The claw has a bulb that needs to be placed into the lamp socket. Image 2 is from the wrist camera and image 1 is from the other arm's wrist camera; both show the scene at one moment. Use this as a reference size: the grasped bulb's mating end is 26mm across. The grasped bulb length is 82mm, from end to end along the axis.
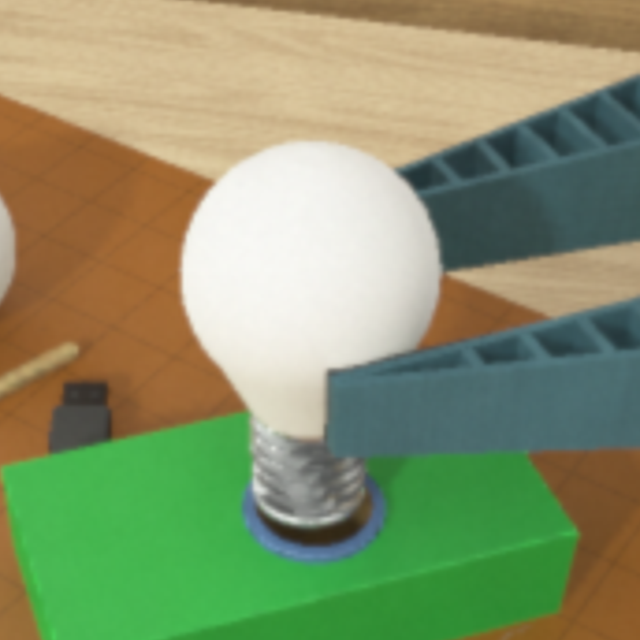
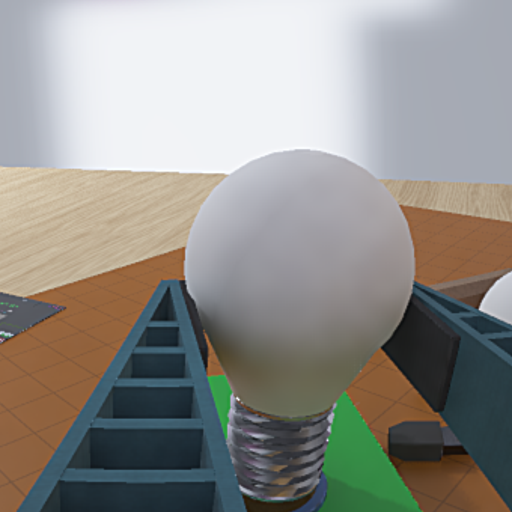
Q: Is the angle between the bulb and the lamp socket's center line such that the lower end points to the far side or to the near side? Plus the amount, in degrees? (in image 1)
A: 5 degrees to the near side

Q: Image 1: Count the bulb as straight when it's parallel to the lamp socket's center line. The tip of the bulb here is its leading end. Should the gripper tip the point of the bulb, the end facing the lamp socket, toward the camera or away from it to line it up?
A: Away from it

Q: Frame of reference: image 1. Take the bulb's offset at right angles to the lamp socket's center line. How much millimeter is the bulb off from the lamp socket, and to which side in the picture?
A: 1.3 mm to the left

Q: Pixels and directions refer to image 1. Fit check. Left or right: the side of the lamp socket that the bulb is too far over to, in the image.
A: Left

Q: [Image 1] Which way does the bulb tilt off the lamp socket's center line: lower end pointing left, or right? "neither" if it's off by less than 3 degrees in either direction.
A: neither

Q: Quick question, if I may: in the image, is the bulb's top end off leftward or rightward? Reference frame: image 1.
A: It is off 2° leftward.

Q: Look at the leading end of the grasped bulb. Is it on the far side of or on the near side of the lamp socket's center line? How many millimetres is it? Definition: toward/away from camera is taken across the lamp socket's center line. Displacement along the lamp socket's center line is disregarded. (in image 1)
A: 1.4 mm to the far side

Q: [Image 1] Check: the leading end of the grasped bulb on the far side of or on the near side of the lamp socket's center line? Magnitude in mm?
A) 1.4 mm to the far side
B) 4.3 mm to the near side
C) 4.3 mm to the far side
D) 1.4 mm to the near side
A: A
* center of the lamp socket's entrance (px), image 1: x=313, y=503
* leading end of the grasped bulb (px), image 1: x=308, y=491
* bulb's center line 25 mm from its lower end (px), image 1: x=309, y=402
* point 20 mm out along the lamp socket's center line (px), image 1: x=317, y=439
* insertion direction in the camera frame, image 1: [0.00, 0.68, 0.73]
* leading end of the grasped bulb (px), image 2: x=271, y=473
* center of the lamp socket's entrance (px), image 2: x=265, y=482
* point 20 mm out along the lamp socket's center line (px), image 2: x=267, y=419
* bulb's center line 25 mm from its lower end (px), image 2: x=284, y=391
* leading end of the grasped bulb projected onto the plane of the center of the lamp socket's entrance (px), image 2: x=271, y=480
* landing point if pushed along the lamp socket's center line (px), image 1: x=308, y=498

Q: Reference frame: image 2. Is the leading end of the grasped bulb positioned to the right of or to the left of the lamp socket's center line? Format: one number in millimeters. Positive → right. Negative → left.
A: 1.6

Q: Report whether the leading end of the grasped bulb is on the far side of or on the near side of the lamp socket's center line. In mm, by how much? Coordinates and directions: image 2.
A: 1.0 mm to the far side
